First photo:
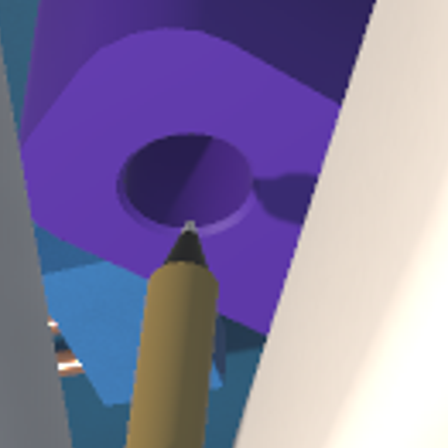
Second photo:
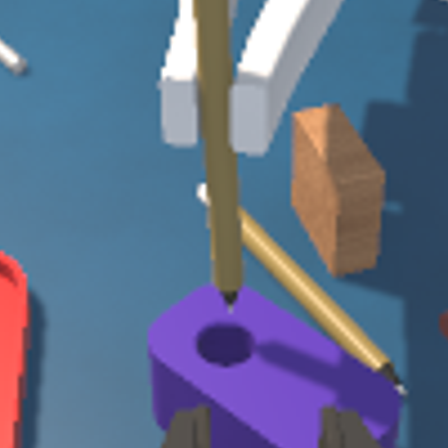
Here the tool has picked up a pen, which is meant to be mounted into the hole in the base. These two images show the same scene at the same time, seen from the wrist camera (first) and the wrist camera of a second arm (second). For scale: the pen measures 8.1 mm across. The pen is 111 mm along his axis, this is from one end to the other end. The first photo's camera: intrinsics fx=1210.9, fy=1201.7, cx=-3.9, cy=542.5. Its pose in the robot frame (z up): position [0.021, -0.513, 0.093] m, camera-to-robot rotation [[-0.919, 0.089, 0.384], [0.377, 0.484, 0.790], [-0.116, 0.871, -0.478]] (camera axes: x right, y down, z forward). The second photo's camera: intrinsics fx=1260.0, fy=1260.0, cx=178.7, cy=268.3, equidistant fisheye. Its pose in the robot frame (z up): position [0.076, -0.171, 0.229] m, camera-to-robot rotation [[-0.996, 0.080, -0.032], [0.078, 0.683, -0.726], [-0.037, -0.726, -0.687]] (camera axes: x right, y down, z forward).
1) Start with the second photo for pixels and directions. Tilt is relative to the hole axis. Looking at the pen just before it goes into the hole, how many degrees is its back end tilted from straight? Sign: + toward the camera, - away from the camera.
-2.4°
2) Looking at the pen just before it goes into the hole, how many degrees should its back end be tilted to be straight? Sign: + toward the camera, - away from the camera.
+2.4°
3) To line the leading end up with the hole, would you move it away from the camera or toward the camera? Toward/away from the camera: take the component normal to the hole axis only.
Toward
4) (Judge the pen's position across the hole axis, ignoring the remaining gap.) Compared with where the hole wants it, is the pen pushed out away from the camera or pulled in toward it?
Pushed out
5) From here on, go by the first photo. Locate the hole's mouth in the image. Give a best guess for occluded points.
[187, 188]
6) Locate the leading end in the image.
[190, 222]
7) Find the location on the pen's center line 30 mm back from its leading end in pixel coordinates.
[167, 423]
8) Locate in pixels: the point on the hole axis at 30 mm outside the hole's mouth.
[176, 379]
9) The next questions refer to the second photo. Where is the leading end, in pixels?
[230, 310]
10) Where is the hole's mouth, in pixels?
[226, 342]
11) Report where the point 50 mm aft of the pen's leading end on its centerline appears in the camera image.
[221, 160]
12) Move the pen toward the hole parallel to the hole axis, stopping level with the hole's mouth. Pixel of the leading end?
[230, 334]
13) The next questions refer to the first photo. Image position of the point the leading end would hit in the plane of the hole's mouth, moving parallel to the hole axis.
[193, 168]
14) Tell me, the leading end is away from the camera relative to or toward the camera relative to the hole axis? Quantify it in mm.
Toward, 3.4 mm
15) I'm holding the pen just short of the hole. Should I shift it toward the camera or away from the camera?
I should shift it away from the camera.
